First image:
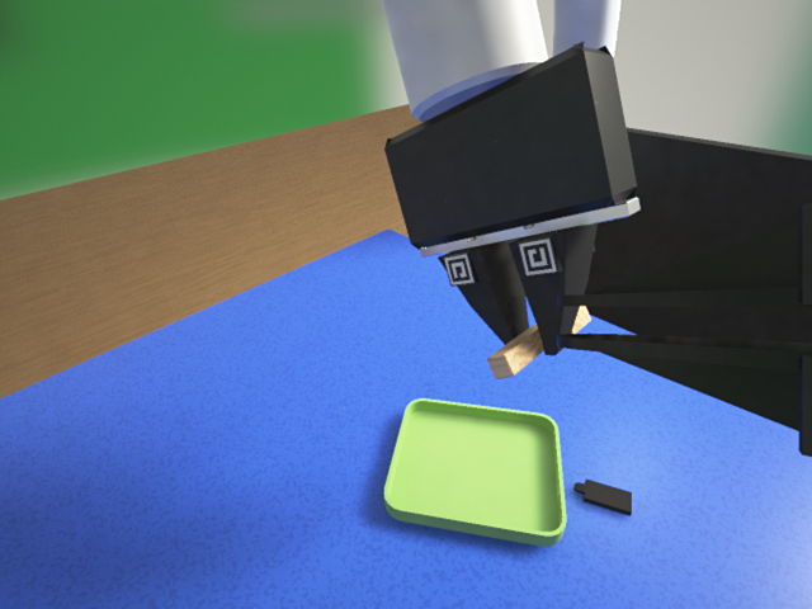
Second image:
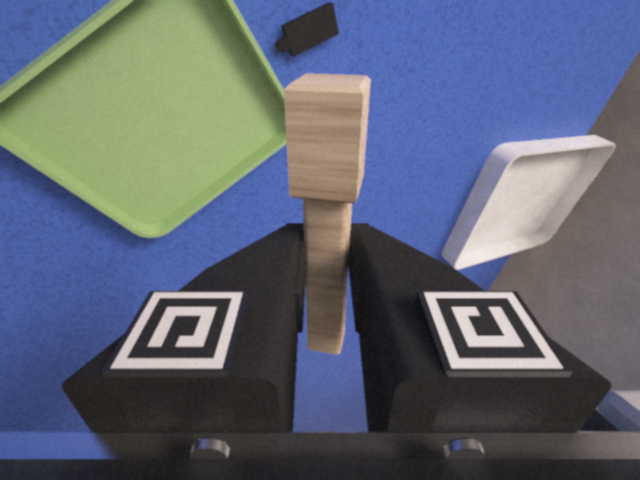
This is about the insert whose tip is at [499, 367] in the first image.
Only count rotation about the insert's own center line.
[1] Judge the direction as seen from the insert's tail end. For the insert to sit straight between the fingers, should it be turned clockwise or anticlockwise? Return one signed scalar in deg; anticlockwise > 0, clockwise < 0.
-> +12
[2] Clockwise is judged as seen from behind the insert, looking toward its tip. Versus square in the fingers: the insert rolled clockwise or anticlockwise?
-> clockwise
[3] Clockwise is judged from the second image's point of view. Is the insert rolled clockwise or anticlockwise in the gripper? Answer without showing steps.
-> clockwise
